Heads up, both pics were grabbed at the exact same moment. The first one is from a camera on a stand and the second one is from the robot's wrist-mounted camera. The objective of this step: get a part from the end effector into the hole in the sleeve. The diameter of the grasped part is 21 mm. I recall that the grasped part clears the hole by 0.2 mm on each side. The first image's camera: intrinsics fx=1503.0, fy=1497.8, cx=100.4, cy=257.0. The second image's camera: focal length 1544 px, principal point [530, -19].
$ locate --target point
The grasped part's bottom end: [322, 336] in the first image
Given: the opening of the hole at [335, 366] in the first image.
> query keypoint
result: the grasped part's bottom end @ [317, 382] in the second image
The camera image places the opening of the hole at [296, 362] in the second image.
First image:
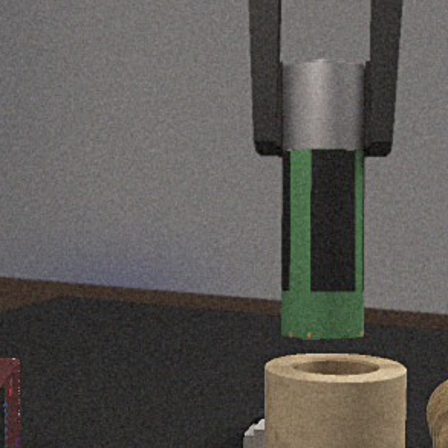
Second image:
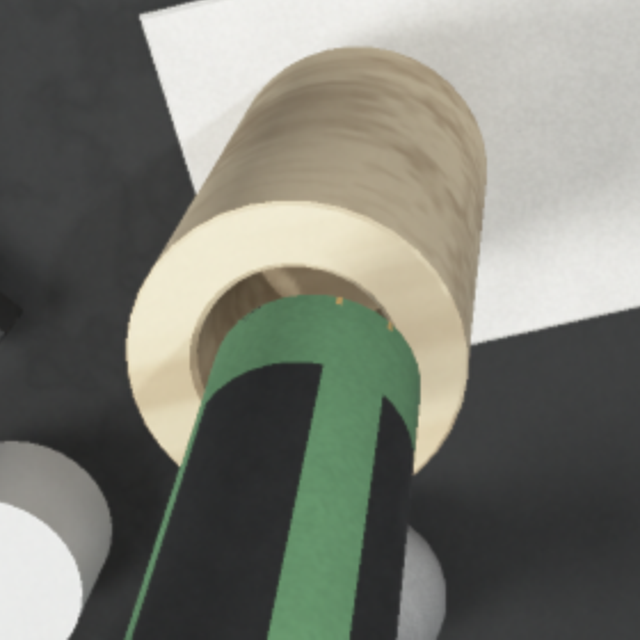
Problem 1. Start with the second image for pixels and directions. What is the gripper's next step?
Swing the part's tail end 3° to the left and 6° nearer to the camera, pivoting on its tip. Shift the part 3 mm to the left and 3 mm further from the camera. Then slide it straight in.
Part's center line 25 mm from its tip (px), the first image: [322, 240]
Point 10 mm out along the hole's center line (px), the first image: [336, 328]
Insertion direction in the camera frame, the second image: [0.01, -0.23, 0.97]
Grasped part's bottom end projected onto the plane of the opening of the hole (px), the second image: [328, 346]
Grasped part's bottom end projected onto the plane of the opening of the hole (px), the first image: [321, 367]
